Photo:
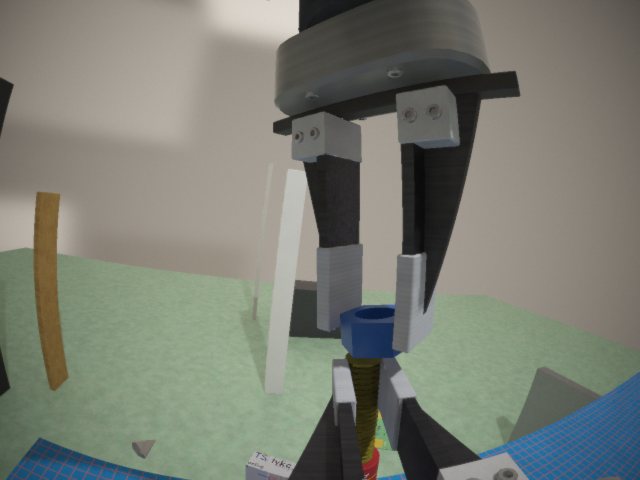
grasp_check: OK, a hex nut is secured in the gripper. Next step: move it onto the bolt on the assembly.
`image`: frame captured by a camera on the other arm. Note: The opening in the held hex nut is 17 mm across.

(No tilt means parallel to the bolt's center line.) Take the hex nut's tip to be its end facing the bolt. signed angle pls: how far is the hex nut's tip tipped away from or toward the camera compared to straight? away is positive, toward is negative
-3°
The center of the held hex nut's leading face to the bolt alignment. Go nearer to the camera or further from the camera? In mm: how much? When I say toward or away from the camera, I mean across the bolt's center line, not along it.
0 mm
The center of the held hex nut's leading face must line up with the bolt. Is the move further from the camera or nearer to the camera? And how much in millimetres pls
0 mm
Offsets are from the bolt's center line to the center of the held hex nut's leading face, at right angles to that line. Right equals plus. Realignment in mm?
-5 mm
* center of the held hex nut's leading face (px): [377, 345]
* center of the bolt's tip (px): [364, 356]
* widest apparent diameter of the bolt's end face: 36 px
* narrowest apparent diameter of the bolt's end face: 16 px
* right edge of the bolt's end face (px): [381, 356]
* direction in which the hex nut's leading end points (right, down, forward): [0.08, 1.00, 0.02]
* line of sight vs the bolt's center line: 63°
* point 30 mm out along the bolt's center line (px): [366, 285]
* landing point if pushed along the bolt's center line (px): [376, 356]
